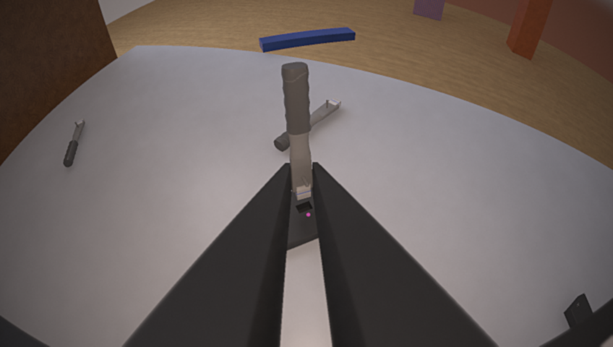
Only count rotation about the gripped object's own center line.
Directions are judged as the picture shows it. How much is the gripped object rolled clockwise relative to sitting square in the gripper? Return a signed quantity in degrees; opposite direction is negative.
-18.3

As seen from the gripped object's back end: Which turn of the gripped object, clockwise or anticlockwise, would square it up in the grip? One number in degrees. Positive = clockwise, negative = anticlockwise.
+18.3

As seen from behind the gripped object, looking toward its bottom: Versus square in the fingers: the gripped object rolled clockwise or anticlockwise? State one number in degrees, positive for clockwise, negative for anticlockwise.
-18.3

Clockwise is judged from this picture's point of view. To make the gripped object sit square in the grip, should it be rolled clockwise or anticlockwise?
Clockwise
